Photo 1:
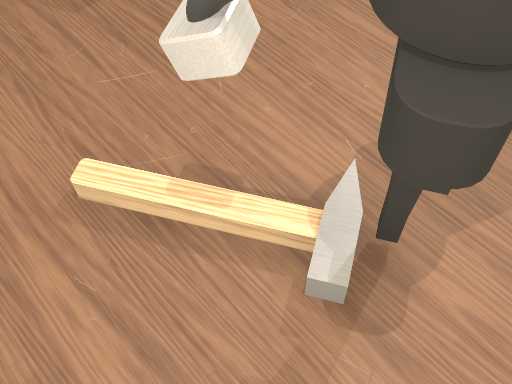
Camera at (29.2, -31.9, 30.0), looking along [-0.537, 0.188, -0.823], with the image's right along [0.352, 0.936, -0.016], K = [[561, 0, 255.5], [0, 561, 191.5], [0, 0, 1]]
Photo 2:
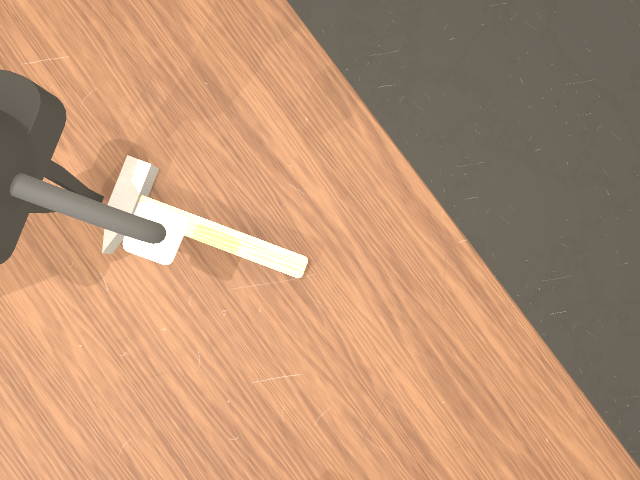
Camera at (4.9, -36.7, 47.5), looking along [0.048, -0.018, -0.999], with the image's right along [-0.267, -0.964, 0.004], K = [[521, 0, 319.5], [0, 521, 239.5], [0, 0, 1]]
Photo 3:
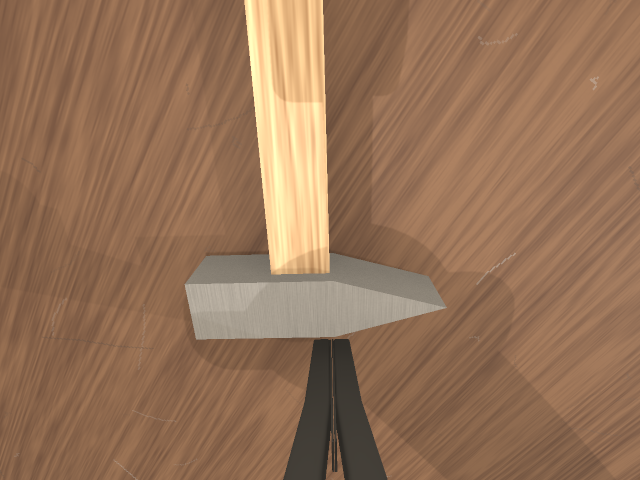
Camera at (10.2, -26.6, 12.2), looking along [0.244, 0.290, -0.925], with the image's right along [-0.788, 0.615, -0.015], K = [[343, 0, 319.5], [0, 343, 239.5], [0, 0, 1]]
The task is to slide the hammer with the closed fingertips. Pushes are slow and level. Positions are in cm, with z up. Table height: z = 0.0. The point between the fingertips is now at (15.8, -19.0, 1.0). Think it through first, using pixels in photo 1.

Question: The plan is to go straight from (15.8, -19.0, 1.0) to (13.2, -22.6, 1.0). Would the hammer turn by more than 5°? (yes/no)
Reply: Center of mass: (321, 233)
Path: (388, 230) to (314, 214)
Looking along the push, its line passes 1.3 cm right of the center of mass.
Pushing on the right turns it counterclockwise.
Answer: yes
